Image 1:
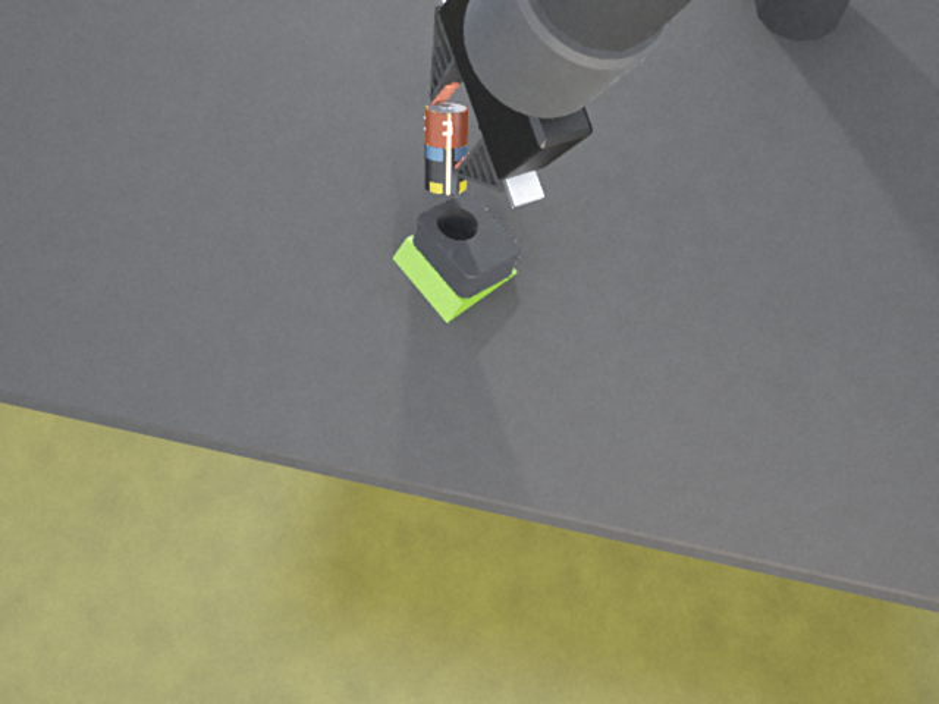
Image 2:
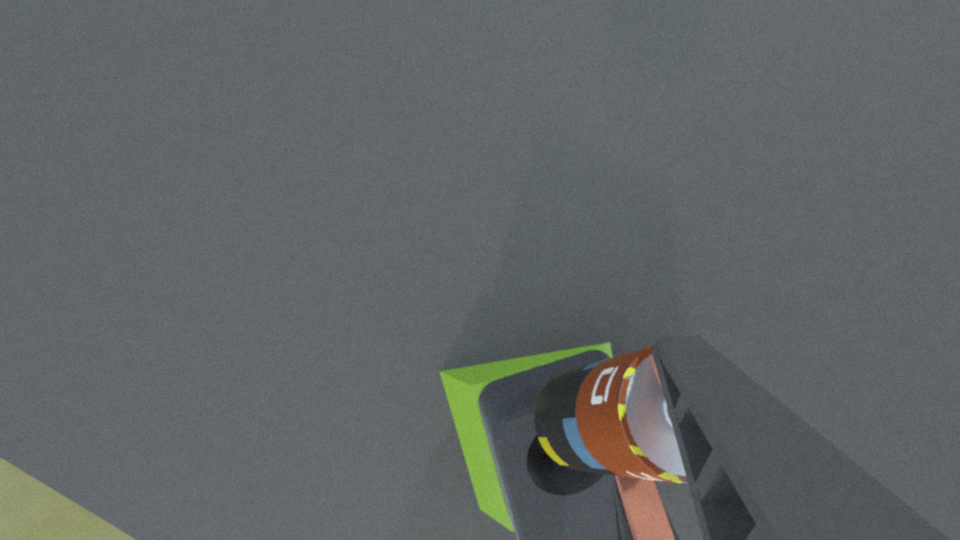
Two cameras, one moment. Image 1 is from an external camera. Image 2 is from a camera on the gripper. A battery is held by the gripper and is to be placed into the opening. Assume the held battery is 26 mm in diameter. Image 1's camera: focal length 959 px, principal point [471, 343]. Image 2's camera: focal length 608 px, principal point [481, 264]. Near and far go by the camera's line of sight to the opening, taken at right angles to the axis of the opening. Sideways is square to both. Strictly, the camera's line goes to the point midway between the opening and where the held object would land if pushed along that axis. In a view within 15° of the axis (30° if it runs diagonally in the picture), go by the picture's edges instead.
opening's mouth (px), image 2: [570, 456]
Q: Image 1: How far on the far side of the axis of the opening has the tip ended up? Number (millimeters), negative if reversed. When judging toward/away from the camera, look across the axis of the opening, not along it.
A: 14.2
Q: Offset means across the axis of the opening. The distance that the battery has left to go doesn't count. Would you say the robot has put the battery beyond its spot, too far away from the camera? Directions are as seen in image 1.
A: Yes
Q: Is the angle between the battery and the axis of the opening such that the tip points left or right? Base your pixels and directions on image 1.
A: right
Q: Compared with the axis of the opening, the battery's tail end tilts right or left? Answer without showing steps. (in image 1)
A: left
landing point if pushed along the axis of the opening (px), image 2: [565, 396]
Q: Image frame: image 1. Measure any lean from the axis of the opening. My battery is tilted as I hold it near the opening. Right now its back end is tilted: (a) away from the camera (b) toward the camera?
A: a
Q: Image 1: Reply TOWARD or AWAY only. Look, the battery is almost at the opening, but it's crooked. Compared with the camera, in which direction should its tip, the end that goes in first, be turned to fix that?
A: AWAY
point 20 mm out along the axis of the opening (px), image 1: [464, 203]
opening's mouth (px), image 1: [457, 223]
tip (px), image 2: [580, 419]
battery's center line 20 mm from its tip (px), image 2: [613, 416]
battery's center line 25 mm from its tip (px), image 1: [446, 148]
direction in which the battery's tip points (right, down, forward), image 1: [-0.03, 0.88, 0.46]
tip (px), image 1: [445, 187]
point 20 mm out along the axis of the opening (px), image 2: [595, 499]
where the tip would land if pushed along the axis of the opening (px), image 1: [441, 201]
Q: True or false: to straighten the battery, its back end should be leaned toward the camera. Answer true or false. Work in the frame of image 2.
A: false
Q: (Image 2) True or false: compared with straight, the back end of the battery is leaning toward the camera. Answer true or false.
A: true
